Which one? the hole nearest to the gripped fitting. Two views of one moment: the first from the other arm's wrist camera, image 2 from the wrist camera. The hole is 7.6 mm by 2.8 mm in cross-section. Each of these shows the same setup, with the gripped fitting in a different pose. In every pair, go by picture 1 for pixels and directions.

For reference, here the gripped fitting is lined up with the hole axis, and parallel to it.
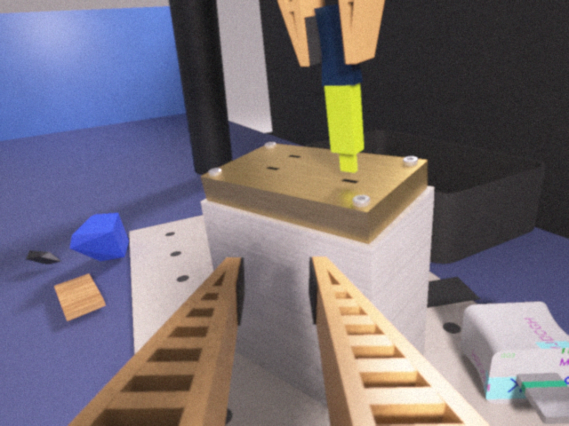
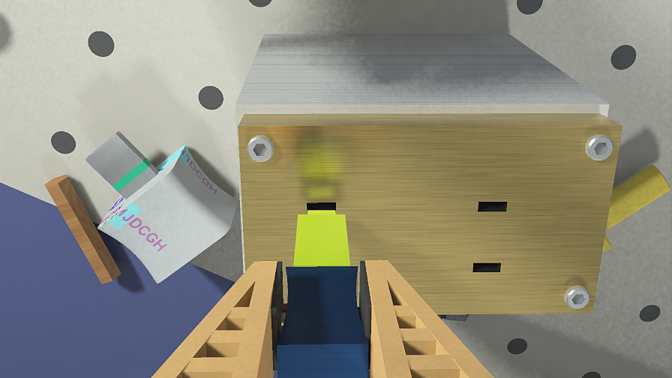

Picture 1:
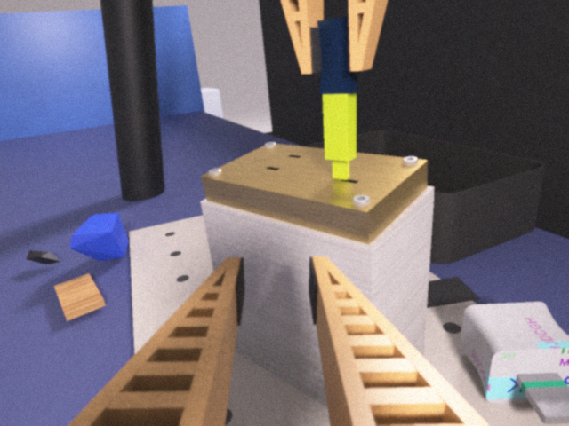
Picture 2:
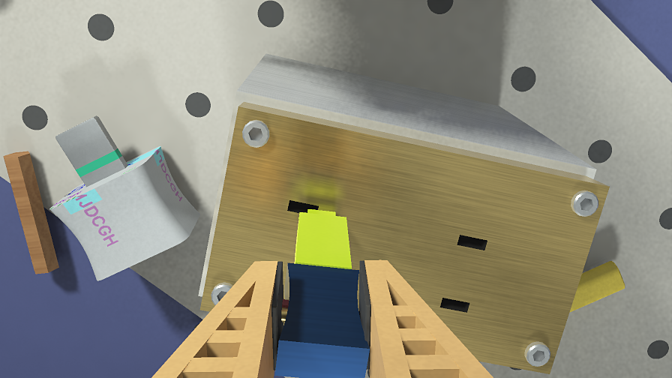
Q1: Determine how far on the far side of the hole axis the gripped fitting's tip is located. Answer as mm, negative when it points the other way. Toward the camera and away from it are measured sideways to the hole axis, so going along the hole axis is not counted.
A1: 3.1
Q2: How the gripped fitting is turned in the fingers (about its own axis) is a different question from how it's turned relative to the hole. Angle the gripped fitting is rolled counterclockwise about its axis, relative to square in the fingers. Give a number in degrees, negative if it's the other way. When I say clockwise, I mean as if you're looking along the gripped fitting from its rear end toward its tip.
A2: -7
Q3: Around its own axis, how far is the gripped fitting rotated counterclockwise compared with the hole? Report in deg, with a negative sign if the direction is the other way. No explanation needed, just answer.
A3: 6
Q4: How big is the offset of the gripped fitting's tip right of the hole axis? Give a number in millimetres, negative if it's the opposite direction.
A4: -3.7

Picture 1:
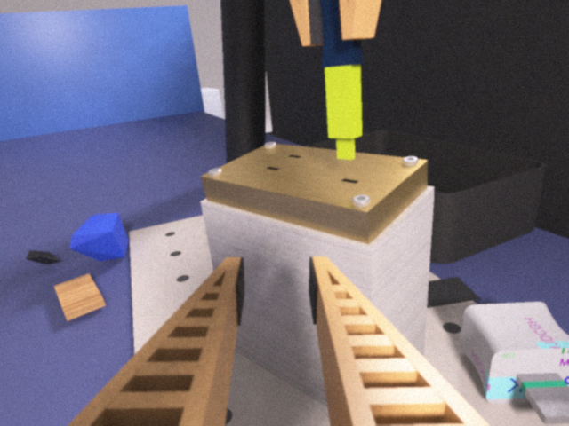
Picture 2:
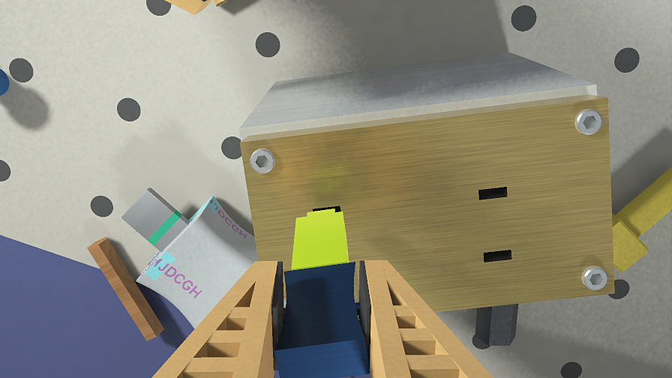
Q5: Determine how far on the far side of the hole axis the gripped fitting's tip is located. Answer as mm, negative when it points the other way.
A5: -2.3
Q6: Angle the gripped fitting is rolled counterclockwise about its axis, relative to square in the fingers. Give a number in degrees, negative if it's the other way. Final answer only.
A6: 8
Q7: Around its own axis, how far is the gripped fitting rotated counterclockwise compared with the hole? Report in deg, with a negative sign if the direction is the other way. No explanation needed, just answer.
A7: 1
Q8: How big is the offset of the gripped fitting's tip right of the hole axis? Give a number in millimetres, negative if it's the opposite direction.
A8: -0.8

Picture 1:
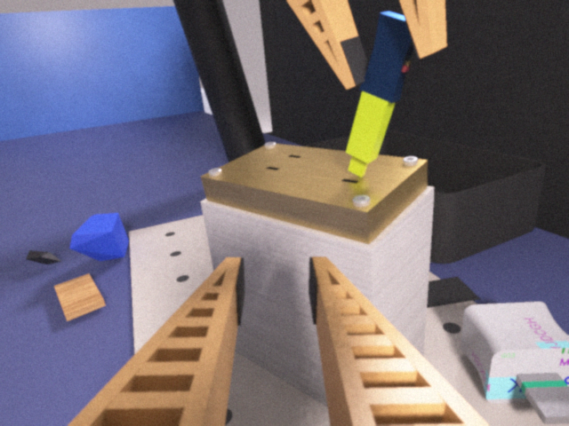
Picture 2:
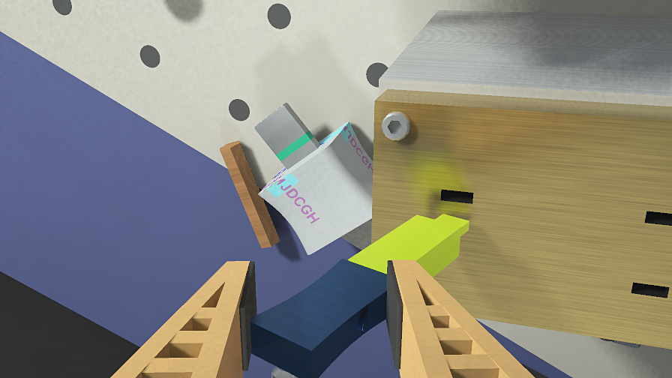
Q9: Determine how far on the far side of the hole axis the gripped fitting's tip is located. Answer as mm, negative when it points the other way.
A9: 5.1
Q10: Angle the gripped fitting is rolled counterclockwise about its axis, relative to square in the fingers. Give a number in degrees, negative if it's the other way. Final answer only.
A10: 1
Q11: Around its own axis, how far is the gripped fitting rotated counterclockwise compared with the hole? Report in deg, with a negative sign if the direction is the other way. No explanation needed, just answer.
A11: 0
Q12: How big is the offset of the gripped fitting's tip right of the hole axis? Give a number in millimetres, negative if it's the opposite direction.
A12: 2.8
